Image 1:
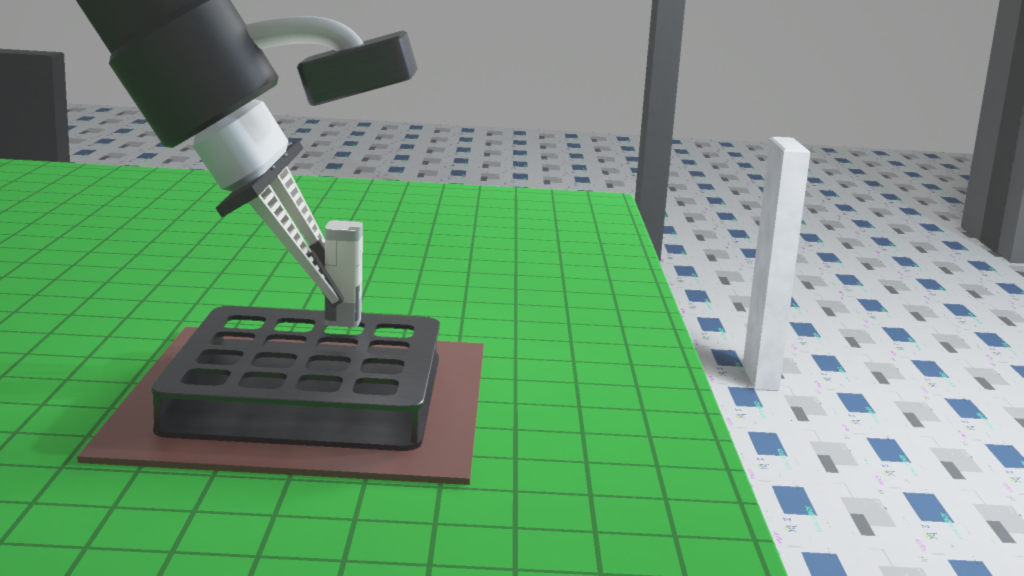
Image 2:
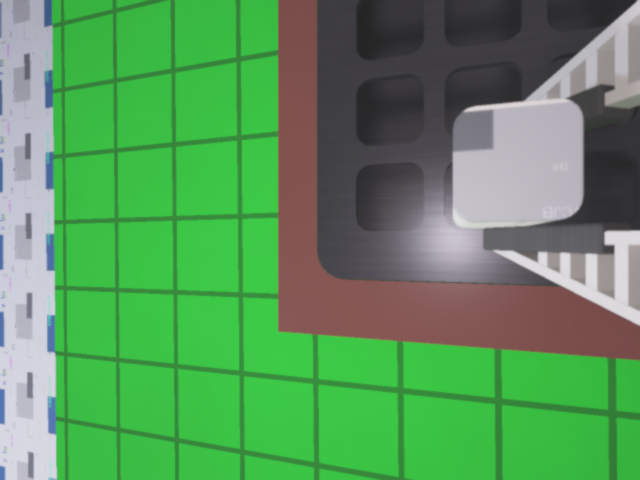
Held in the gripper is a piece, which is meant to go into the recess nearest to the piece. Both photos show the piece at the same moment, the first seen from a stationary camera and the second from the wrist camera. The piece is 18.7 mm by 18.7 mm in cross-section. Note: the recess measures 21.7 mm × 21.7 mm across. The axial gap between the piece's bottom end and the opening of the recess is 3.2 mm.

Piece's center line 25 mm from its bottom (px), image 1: (343, 278)
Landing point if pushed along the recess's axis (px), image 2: (486, 197)
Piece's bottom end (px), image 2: (486, 196)

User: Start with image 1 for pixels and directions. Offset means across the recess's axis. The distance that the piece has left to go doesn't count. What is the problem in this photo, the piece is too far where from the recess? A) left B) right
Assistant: A
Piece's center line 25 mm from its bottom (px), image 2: (495, 185)

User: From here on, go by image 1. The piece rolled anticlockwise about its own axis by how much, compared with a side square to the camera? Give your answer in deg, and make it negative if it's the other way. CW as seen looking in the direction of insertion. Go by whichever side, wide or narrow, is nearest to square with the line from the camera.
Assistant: -8
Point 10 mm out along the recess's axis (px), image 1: (344, 310)
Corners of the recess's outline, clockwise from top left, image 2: (444, 159), (523, 155), (523, 230), (444, 230)
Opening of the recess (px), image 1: (344, 327)
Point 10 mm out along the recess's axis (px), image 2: (485, 190)
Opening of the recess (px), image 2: (482, 194)
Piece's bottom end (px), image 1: (342, 321)
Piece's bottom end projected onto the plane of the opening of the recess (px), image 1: (342, 326)

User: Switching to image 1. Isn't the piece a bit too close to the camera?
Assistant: No

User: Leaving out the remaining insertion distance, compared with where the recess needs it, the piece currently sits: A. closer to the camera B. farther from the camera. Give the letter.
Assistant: B
